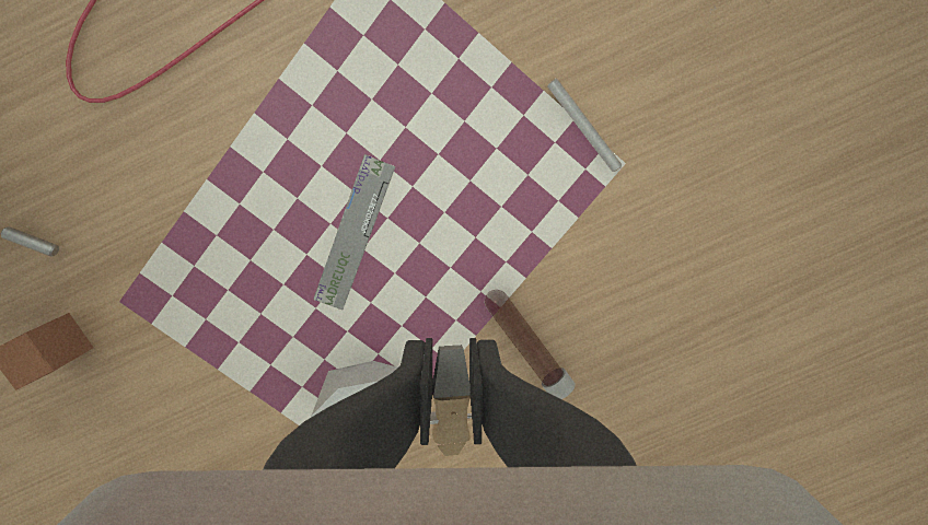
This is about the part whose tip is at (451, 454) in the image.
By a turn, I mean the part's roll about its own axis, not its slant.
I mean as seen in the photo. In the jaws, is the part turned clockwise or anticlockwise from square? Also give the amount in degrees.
anticlockwise, 10°
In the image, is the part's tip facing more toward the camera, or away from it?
away
